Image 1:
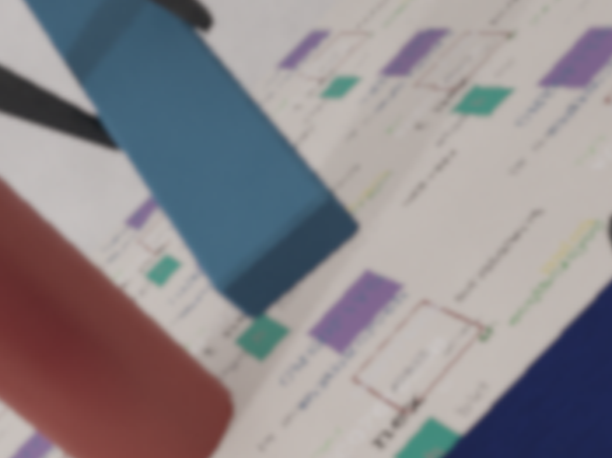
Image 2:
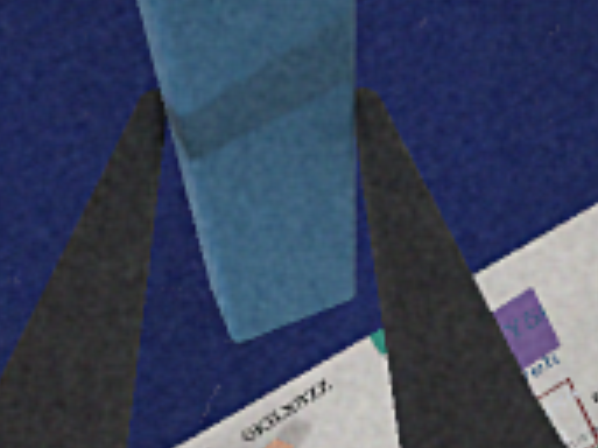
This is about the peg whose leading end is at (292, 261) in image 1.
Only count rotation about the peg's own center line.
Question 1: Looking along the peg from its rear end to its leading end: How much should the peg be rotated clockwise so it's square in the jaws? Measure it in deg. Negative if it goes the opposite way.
+20
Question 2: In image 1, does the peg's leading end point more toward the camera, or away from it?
Toward
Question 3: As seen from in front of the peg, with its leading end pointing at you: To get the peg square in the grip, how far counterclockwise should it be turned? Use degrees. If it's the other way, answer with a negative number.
+20
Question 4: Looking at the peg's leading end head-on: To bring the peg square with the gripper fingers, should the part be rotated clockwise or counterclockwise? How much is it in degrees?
20 degrees counterclockwise
